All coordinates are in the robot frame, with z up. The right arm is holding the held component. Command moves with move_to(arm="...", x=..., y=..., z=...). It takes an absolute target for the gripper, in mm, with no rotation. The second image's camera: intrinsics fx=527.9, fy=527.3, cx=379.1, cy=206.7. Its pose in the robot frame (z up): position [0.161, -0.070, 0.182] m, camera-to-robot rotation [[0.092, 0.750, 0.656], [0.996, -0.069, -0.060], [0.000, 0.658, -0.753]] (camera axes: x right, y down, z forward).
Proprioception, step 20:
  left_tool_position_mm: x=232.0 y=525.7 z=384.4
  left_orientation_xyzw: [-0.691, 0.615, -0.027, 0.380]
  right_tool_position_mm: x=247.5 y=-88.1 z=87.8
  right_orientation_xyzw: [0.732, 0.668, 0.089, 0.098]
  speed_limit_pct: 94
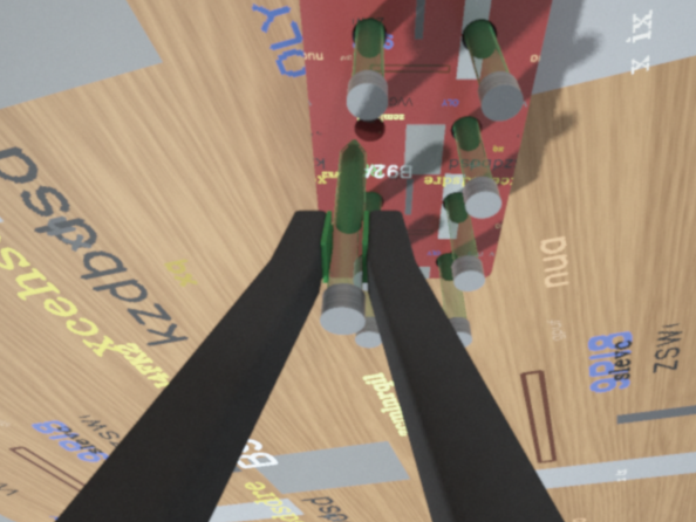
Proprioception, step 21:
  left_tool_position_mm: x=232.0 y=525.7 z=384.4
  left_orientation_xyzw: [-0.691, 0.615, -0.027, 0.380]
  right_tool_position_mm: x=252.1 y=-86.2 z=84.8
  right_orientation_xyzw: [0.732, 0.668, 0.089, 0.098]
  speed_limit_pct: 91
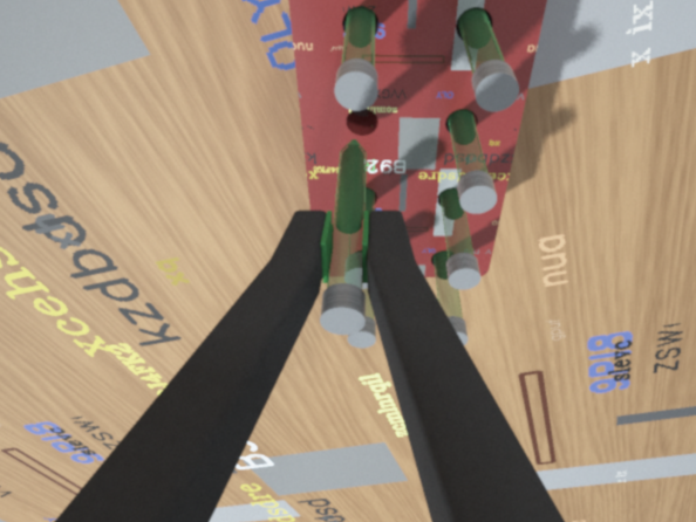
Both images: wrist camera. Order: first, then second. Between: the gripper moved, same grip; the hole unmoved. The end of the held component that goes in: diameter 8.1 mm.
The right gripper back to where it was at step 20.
move_to(arm="right", x=247.5, y=-88.1, z=87.8)

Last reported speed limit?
91%
